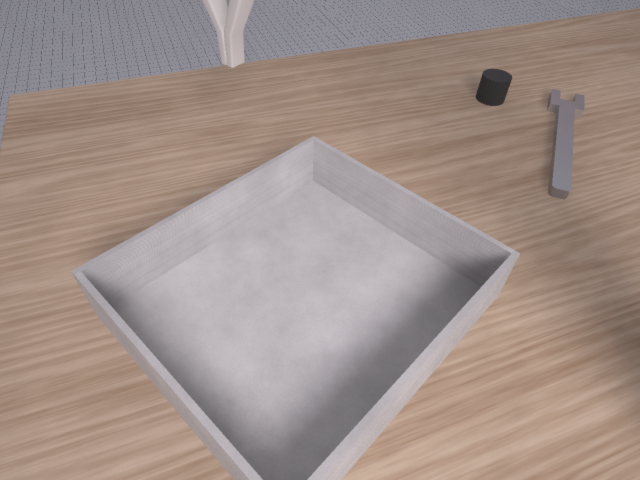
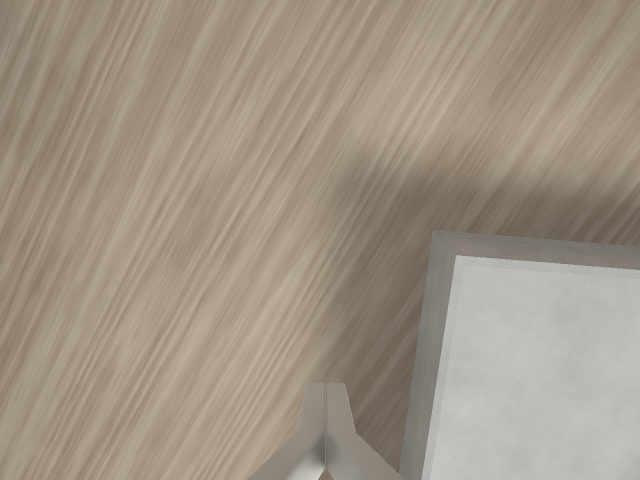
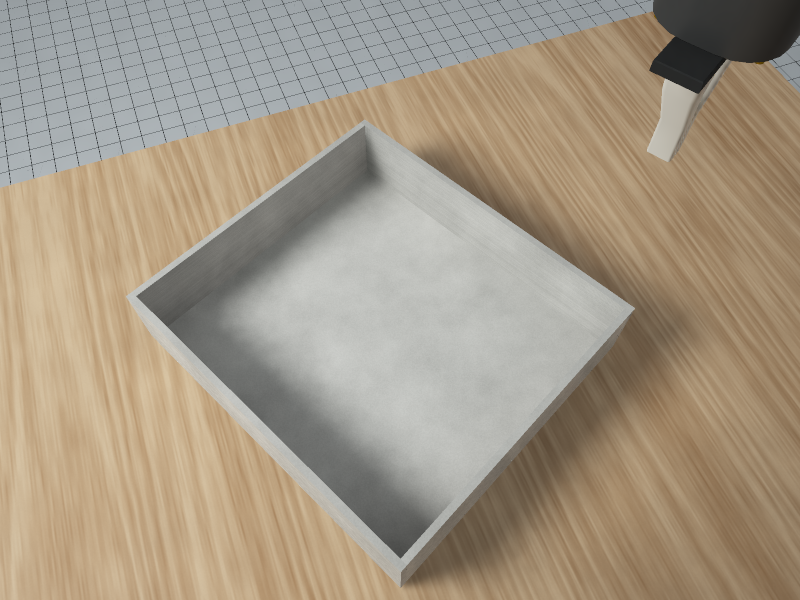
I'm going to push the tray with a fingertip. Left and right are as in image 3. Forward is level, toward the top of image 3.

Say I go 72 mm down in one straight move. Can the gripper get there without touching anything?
Yes.
